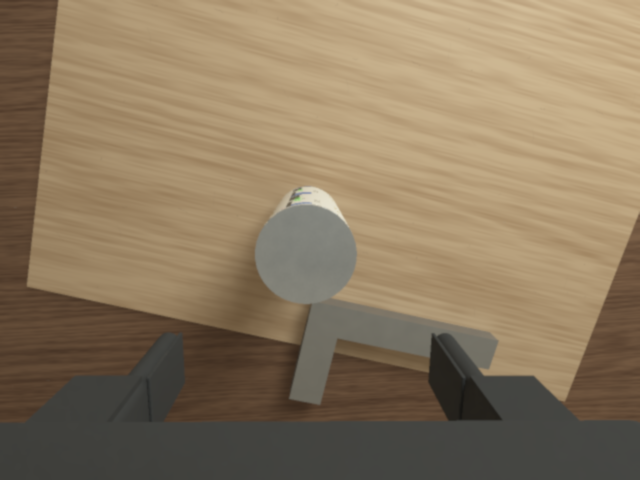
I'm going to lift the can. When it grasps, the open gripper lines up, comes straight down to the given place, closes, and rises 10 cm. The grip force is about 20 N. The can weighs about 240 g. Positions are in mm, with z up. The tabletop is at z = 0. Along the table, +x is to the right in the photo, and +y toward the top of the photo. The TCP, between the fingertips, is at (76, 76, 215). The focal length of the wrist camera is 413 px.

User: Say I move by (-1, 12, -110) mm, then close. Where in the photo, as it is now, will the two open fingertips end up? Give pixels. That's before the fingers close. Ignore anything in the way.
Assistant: (237, 249) and (376, 250)

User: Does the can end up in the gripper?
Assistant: Yes

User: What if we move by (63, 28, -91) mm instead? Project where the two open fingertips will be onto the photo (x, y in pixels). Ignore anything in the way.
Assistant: (349, 227) and (500, 229)

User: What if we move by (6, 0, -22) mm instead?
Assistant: (217, 330) and (429, 330)

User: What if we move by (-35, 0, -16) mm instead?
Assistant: (101, 337) and (324, 338)

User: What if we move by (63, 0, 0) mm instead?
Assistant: (372, 355) and (612, 355)

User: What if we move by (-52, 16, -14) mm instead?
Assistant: (44, 299) and (277, 300)

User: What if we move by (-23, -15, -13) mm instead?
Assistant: (134, 380) and (356, 380)

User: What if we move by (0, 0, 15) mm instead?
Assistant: (168, 382) and (444, 382)
